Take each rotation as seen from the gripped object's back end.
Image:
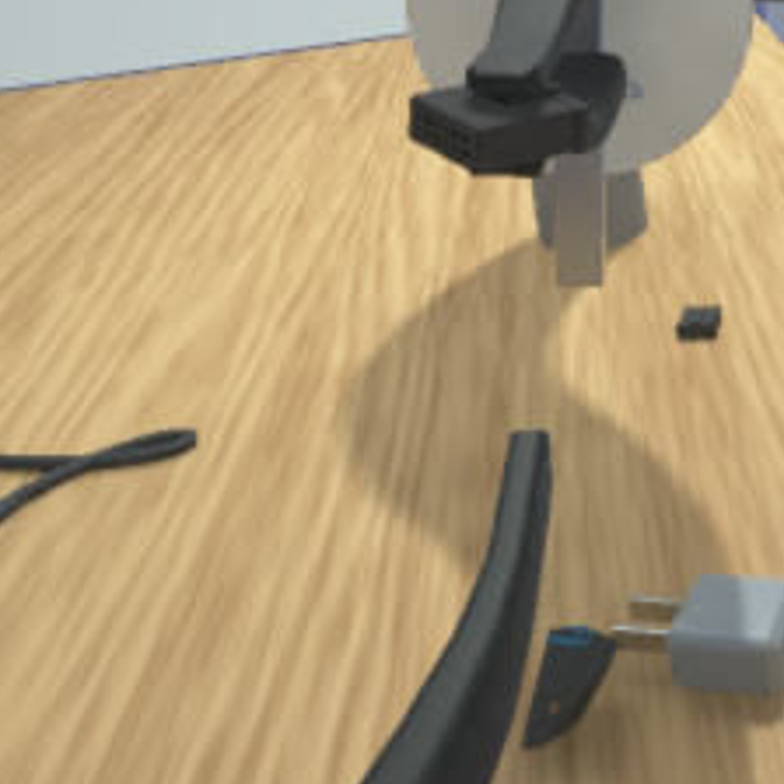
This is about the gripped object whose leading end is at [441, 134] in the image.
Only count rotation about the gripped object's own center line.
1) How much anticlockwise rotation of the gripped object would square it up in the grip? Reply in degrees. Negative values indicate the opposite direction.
-9
